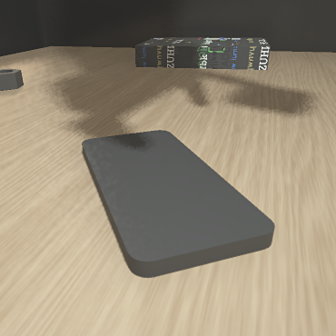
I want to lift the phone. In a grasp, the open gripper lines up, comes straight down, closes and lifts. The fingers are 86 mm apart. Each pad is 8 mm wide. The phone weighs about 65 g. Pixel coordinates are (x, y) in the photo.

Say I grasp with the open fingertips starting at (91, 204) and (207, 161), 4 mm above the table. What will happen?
It's held firmly, and lifts cleanly.
